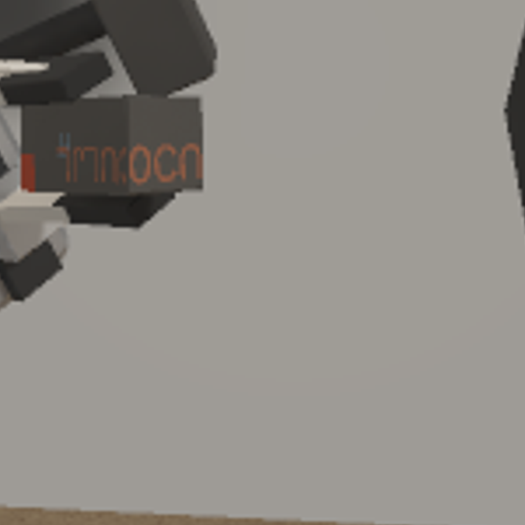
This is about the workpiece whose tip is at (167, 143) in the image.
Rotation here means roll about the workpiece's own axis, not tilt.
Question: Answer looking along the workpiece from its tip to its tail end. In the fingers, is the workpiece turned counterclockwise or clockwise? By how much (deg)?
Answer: Clockwise, 31 deg
